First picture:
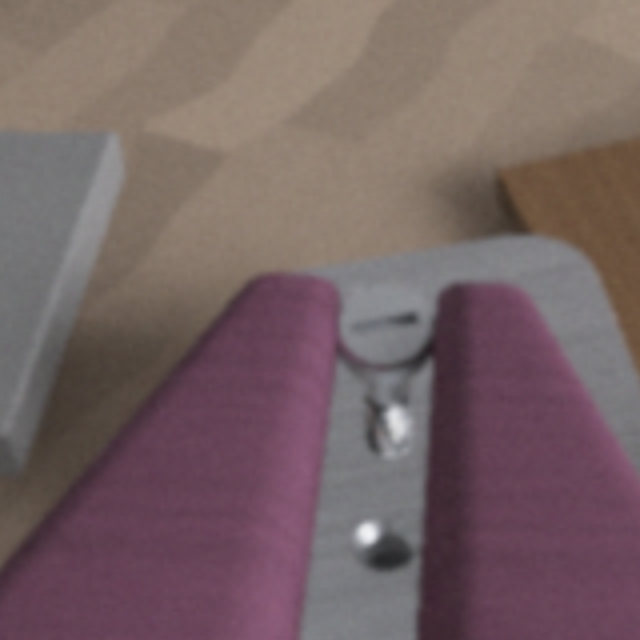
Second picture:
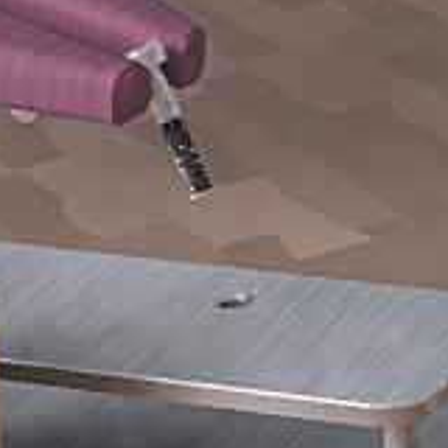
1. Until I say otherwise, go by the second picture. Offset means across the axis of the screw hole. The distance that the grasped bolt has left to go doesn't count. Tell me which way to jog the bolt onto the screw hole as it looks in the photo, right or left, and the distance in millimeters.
Right, 4 millimeters
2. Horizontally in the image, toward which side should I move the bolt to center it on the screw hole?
The right.
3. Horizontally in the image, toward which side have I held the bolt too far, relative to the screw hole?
The left.
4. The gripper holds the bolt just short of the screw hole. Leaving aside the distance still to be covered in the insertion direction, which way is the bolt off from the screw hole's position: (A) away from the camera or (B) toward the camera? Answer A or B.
A
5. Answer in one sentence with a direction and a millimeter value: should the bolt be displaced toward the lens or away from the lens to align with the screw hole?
It should be displaced 1 mm toward the lens.
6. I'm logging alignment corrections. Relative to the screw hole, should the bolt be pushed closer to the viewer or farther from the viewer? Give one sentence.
It should be pushed closer to the viewer.
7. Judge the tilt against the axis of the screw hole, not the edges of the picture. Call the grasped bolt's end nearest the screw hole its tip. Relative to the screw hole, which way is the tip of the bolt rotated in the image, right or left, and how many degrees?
Right, 21 degrees
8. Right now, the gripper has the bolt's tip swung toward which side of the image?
Right
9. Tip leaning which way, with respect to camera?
Toward the camera.
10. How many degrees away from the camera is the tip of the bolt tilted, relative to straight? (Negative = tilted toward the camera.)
-12°
